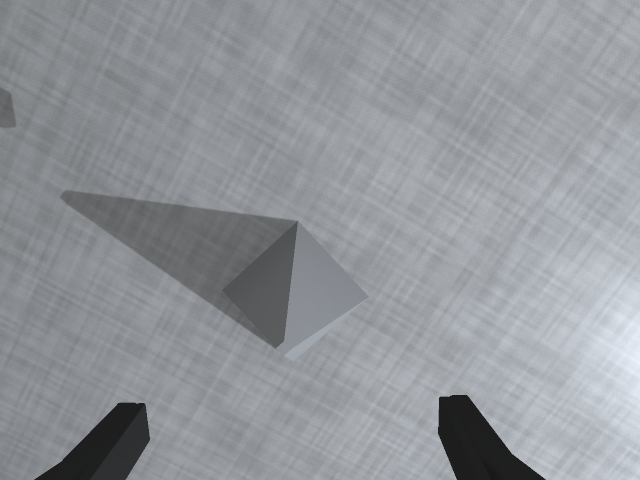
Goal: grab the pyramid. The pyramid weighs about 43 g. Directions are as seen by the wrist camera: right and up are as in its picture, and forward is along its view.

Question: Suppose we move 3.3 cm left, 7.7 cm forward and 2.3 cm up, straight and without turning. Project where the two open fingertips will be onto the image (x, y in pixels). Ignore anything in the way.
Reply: (146, 291) and (312, 287)

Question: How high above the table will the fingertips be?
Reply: 1.1 cm

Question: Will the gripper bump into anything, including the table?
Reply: Yes.

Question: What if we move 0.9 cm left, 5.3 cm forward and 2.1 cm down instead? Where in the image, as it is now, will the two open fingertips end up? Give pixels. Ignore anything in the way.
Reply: (183, 416) and (375, 412)

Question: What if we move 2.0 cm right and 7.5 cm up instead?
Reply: (225, 125) and (516, 115)

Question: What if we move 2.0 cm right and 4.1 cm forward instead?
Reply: (252, 369) and (460, 365)

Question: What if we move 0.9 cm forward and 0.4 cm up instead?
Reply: (162, 392) and (428, 386)
